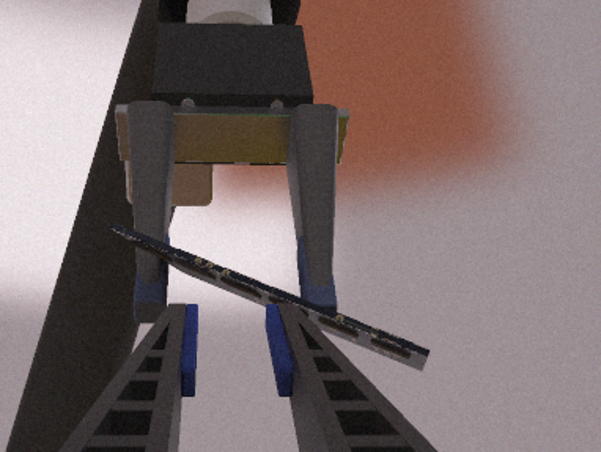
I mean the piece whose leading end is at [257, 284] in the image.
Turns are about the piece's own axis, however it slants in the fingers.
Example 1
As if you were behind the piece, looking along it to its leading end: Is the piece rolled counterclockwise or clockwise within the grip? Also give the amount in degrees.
23 deg counterclockwise
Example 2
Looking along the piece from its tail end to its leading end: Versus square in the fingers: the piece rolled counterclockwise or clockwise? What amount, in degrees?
23 deg counterclockwise
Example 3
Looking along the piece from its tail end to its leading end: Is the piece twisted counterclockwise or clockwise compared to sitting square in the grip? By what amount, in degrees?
23 deg counterclockwise
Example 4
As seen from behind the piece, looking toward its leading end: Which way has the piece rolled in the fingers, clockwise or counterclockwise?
Counterclockwise
